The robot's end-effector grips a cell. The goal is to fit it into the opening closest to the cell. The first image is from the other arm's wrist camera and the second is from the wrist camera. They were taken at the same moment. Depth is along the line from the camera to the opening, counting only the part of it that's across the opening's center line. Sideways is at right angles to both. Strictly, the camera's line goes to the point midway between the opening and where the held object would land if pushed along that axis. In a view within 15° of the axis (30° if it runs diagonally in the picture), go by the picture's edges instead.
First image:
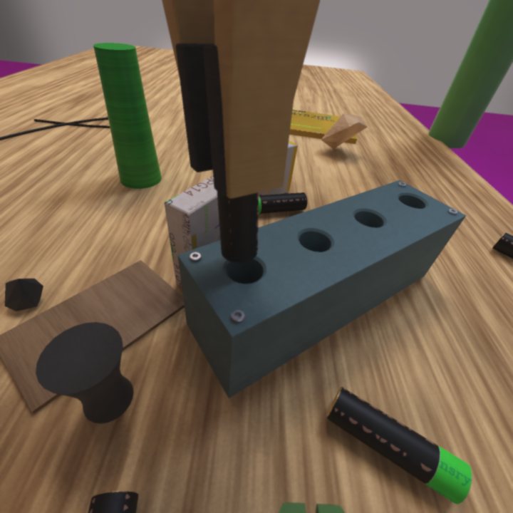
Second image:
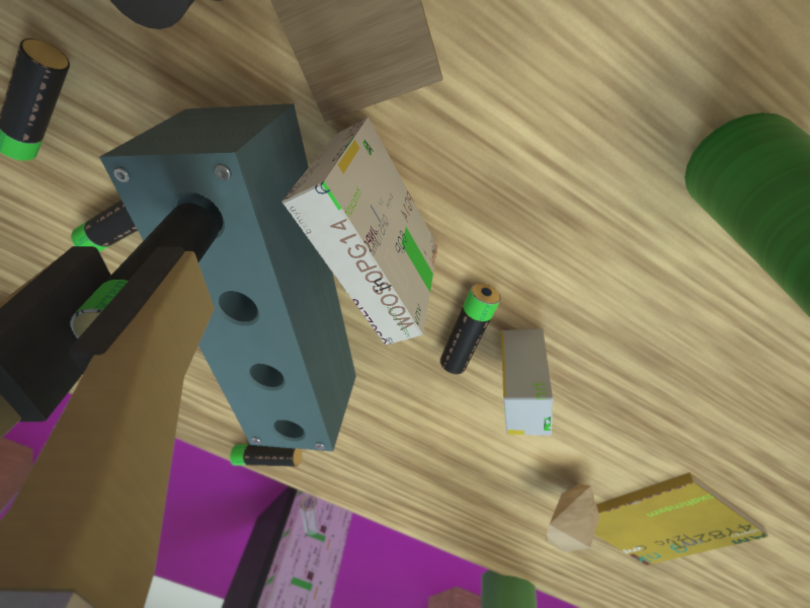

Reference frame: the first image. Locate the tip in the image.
x=239, y=252
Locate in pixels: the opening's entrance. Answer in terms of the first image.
x=245, y=267
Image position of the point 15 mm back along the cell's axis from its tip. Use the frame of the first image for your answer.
x=238, y=218
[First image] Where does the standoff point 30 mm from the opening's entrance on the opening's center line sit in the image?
x=250, y=204
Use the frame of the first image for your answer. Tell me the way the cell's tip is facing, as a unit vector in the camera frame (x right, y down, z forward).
[-0.01, 0.80, 0.60]
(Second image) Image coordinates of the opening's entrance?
x=198, y=216
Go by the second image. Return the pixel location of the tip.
x=195, y=223
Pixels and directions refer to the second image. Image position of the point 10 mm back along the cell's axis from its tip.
x=181, y=240
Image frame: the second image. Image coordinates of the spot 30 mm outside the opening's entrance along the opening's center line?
x=141, y=270
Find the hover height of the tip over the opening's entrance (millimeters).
6.5
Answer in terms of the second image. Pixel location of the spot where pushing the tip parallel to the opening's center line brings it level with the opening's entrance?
x=205, y=213
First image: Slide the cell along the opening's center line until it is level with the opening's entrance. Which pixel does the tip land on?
x=238, y=264
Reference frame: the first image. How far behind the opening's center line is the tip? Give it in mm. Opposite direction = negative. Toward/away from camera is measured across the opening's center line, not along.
1.9
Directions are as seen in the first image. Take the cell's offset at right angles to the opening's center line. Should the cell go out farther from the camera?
No
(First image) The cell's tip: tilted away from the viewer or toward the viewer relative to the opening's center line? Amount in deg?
6° toward
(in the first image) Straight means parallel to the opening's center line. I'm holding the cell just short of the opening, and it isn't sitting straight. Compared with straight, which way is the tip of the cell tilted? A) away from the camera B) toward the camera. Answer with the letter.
B
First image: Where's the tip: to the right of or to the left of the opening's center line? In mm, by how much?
2.7 mm left
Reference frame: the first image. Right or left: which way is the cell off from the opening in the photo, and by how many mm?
Left, 2.7 mm
